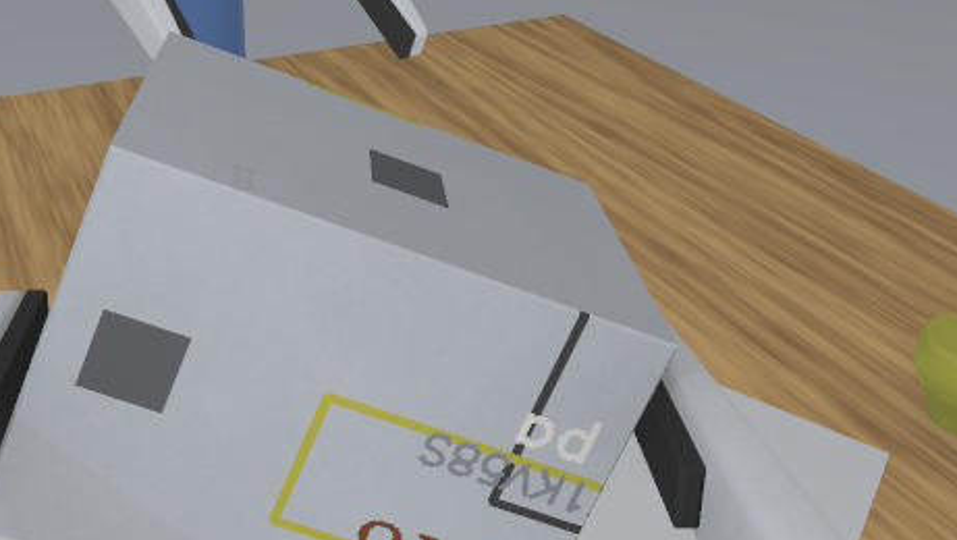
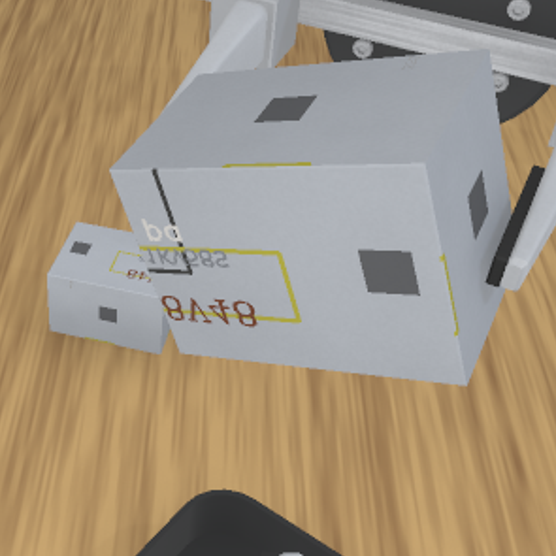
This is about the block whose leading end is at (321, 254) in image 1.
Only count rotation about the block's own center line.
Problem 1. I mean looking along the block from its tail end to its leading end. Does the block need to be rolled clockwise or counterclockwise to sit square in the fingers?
Counterclockwise
